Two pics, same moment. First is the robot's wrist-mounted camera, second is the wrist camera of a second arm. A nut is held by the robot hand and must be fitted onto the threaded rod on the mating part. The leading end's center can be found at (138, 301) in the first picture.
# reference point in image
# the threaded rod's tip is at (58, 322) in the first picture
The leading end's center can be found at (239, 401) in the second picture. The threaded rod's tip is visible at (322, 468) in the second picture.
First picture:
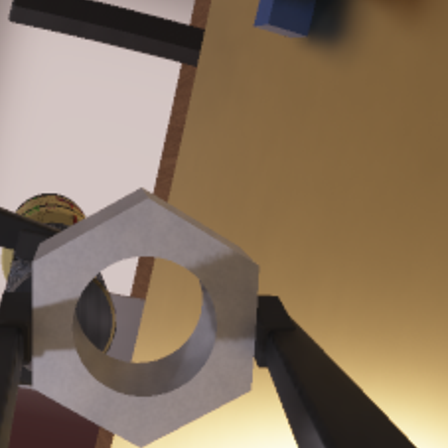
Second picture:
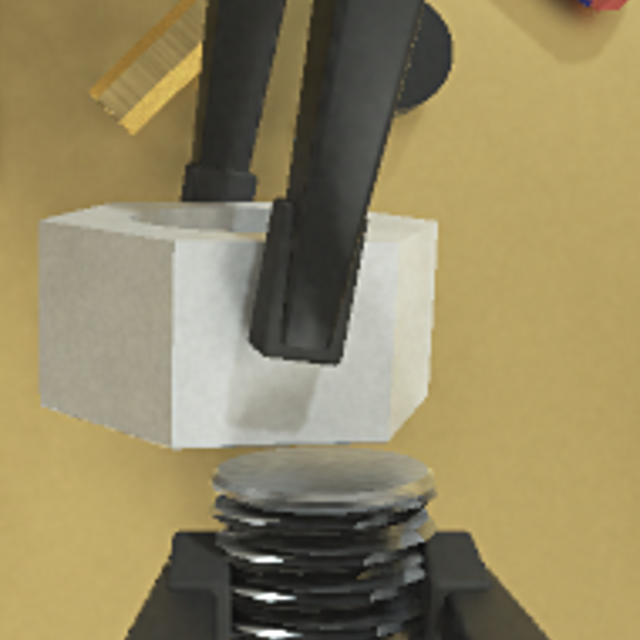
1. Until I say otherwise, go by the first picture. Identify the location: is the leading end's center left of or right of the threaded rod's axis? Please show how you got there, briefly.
Leading end at (138, 301), threaded rod at (58, 322)
Gap along the axis ≈ 4.6 mm
Pushed straight on, it lands at (136, 297)
Its miss has a component of 77.9 px right
Scale that way ≈ 5.02 px/mm
Offset = 77.9 / 5.02 = 15.5 mm
=> Right
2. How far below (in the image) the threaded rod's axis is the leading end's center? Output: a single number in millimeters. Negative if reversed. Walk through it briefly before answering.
Leading end at (138, 301), threaded rod at (58, 322)
Gap along the axis ≈ 4.6 mm
Pushed straight on, it lands at (136, 297)
Its miss has a component of 24.9 px up in the image
Scale that way ≈ 4.93 px/mm
Offset = 24.9 / 4.93 = 5.1 mm
=> -5.1
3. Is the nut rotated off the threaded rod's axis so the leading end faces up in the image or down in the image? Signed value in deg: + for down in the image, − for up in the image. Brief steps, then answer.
Leading end at (138, 301)
20 mm back along its center line: (144, 327)
If it were straight, that would be at (152, 323)
The difference has a component of 3.9 px down in the image
At about 5.71 px/mm, that's 3.9 / 5.71 = 0.7 mm
Its tail end leans asin(0.7 / 20) = 2° that way, so its leading end points up in the image
=> -2
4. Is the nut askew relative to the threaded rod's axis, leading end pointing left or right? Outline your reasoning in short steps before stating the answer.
Leading end at (138, 301)
20 mm back along its center line: (144, 327)
If it were straight, that would be at (152, 323)
The difference has a component of 7.2 px left
At about 5.8 px/mm, that's 7.2 / 5.8 = 1.2 mm
Its tail end leans asin(1.2 / 20) = 3° that way, so its leading end points right
=> Right
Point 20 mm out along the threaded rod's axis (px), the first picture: (60, 346)
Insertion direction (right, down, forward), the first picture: [-0.04, -0.20, 0.98]
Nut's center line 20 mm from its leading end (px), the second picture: (244, 222)
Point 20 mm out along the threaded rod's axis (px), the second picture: (320, 274)
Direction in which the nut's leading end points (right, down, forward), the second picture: [-0.03, 0.94, 0.34]
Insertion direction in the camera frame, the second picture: [0.02, 0.96, 0.29]
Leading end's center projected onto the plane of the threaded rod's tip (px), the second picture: (240, 441)
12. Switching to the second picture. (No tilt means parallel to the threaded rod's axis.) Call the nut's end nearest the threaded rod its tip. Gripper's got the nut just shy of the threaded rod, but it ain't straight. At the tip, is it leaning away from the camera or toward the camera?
Away
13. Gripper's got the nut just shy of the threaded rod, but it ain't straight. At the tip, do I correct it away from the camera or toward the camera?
Toward
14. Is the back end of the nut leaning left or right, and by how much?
Right, 3°
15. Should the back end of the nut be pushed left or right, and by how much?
Left, 3°
